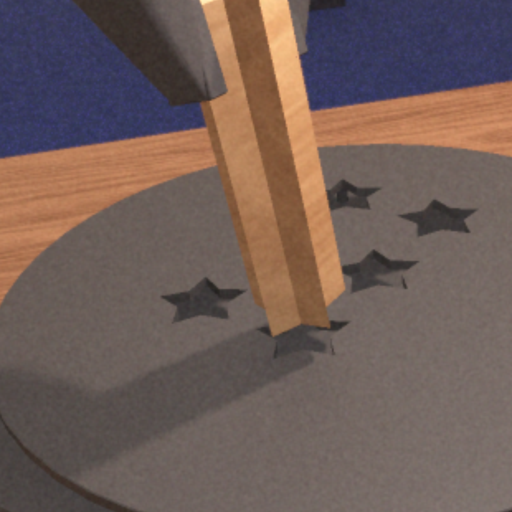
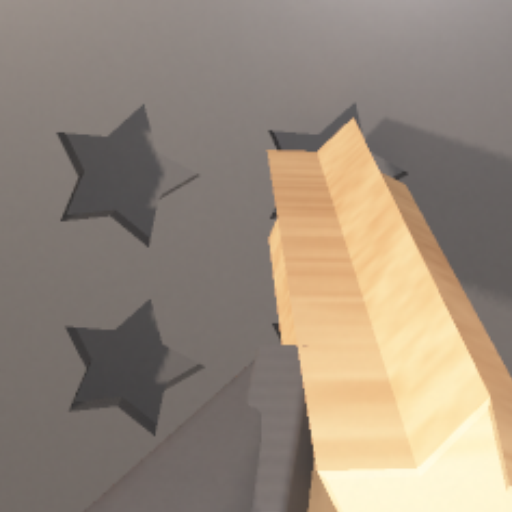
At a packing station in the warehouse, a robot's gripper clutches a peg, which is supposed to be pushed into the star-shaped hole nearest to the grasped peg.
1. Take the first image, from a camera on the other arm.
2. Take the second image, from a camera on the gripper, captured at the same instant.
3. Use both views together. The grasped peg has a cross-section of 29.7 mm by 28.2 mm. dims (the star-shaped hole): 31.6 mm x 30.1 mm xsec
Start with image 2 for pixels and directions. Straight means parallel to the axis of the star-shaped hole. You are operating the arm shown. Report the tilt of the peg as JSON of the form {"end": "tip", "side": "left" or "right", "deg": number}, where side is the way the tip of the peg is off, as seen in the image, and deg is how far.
{"end": "tip", "side": "left", "deg": 10}

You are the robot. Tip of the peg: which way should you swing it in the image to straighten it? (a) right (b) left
a

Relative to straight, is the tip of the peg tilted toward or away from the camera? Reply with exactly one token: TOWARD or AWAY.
AWAY
